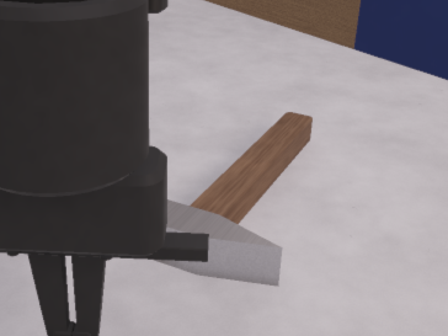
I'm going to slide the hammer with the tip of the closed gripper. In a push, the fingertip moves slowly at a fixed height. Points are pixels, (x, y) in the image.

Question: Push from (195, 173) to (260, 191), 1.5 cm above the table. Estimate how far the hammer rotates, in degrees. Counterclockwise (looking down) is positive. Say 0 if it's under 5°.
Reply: -26
